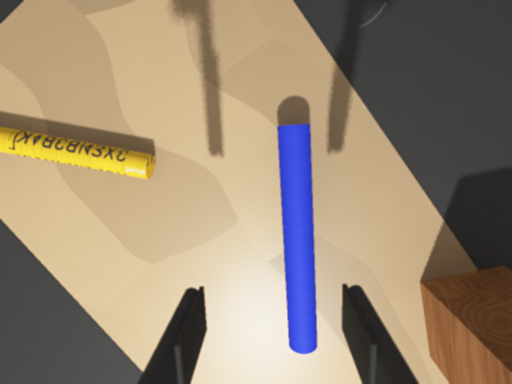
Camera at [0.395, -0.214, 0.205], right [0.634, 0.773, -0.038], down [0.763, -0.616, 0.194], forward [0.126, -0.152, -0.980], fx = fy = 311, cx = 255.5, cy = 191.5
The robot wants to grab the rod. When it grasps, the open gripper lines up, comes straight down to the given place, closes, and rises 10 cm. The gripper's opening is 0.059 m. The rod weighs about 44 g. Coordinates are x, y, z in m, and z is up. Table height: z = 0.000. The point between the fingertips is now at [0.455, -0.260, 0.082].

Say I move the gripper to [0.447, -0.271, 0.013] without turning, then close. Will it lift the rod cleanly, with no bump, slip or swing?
No

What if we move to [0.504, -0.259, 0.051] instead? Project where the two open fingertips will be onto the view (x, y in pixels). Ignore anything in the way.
[274, 339] and [382, 338]

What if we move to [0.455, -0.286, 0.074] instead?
[168, 329] and [292, 328]

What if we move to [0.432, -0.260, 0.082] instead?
[169, 270] and [307, 268]

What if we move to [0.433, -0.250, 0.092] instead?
[183, 267] and [334, 264]
